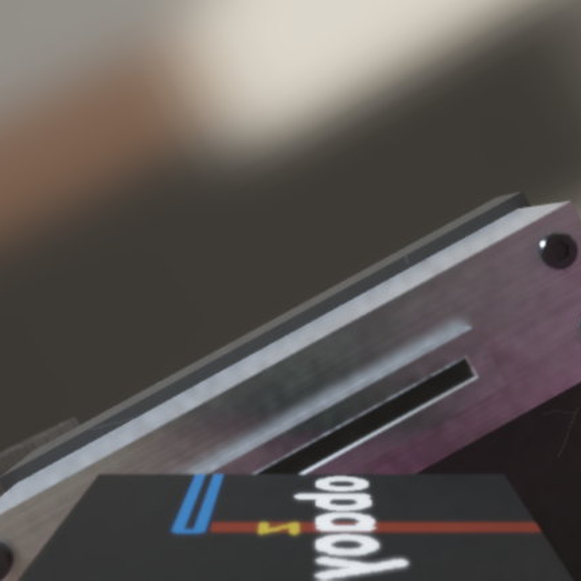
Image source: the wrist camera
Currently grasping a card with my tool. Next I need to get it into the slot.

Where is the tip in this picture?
(301, 477)

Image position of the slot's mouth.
(300, 461)

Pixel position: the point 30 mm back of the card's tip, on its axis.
(296, 556)

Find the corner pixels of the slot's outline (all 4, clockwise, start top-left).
(123, 547), (465, 358), (475, 376), (133, 566)

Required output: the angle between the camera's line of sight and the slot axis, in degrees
12 deg

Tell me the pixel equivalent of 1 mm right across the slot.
6.9

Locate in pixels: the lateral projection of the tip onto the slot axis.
(300, 478)

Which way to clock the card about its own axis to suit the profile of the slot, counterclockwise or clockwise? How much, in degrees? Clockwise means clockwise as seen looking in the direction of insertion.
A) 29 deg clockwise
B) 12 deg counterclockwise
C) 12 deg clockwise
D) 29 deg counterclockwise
D

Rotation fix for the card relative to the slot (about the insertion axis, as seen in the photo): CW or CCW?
CCW

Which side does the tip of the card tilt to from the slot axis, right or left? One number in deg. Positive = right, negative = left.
1

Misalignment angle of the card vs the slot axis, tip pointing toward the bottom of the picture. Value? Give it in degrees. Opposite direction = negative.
-3
